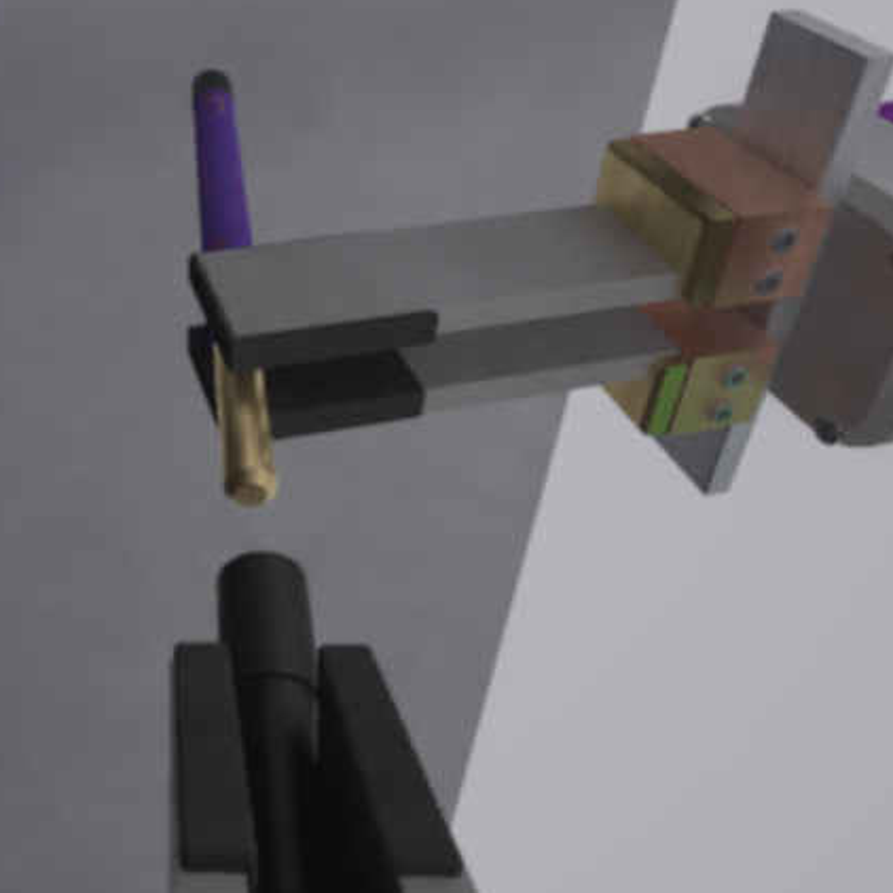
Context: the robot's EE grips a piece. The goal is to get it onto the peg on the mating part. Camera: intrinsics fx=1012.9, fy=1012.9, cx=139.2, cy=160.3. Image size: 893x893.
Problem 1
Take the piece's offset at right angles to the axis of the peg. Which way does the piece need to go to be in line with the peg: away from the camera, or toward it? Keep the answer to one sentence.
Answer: It needs to go toward the camera.
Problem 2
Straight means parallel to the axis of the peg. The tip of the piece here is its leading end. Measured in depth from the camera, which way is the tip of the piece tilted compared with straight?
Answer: Away from the camera
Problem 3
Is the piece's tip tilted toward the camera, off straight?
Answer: No.
